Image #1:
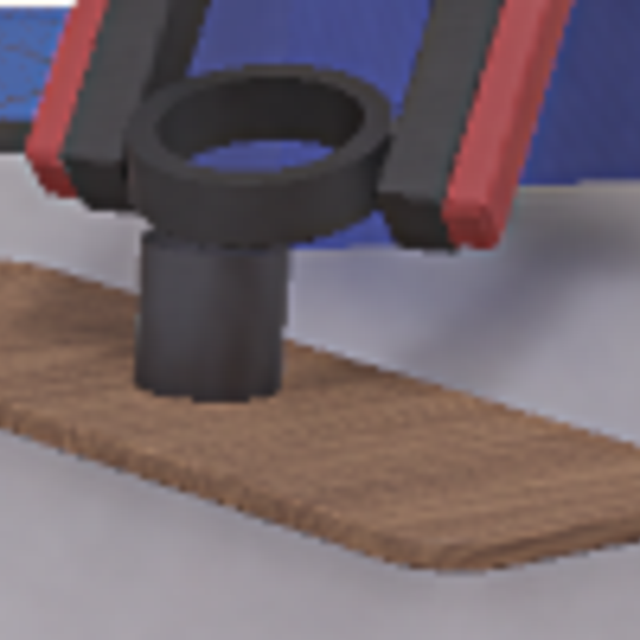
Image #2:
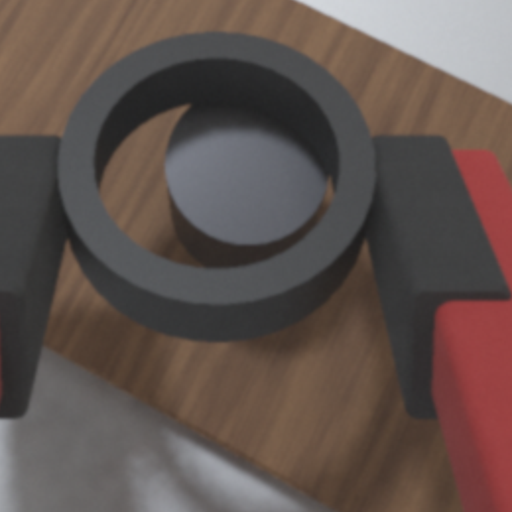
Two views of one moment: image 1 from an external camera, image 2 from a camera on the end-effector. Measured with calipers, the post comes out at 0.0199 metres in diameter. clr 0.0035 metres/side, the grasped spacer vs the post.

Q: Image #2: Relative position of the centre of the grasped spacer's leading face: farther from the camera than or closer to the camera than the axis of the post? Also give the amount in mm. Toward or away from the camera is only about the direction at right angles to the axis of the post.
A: Closer, 6.4 mm
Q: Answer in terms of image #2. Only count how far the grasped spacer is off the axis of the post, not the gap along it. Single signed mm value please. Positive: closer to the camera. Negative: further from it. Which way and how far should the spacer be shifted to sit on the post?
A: -6.4
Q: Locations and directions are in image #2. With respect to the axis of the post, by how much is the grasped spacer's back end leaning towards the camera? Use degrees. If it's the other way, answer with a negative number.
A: -16
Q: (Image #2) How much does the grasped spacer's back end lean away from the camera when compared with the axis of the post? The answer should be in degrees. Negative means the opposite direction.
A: +16
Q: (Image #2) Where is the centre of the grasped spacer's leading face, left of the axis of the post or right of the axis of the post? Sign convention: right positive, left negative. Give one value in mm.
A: -3.5
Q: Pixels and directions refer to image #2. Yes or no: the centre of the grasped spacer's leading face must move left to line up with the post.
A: No
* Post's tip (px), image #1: [216, 239]
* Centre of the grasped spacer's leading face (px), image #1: [262, 187]
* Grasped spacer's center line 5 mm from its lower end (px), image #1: [261, 151]
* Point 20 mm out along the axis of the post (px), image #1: [226, 79]
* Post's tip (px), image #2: [247, 161]
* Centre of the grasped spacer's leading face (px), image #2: [216, 199]
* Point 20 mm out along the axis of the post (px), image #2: [251, 107]
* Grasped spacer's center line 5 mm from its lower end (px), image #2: [216, 176]
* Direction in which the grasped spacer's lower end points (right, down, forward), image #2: [-0.01, 0.69, 0.73]
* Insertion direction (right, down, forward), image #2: [0.00, 0.46, 0.89]
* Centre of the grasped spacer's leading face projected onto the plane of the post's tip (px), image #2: [216, 213]
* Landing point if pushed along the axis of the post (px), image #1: [259, 234]
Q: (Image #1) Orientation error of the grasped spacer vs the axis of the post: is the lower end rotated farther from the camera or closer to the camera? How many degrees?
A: Farther, 15°
